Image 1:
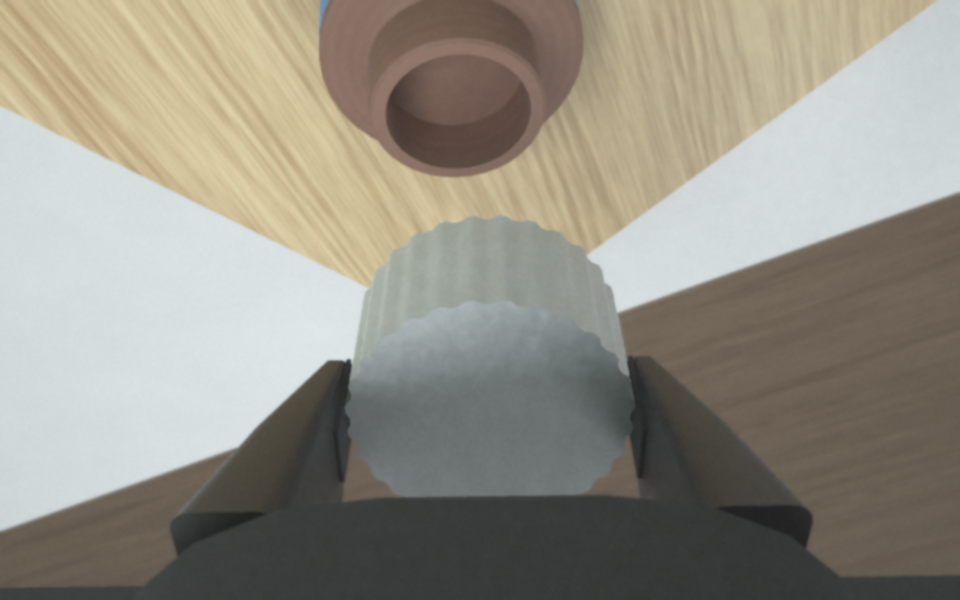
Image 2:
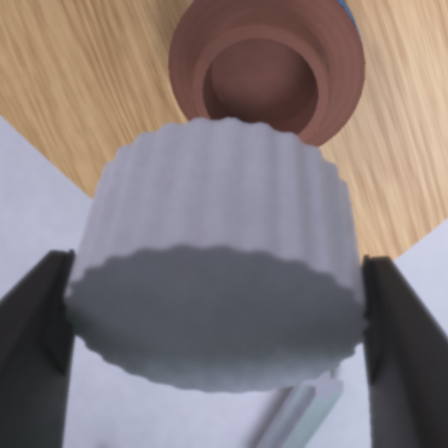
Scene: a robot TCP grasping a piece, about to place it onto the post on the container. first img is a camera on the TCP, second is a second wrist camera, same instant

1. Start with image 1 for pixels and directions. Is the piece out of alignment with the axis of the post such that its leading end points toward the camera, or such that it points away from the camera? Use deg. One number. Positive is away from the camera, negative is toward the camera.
+16

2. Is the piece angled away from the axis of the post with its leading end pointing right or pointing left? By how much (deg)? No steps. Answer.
Right, 3°

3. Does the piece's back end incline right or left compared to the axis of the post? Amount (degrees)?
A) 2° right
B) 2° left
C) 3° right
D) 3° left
D
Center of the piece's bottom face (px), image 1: (489, 326)
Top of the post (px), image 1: (458, 114)
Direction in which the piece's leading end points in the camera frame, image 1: [-0.01, -0.57, 0.82]
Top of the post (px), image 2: (259, 94)
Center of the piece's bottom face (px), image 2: (223, 215)
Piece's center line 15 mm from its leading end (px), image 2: (217, 299)
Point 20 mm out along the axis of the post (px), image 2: (250, 131)
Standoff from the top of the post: 48.8 mm
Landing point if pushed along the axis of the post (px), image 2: (254, 97)
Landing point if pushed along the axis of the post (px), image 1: (464, 111)
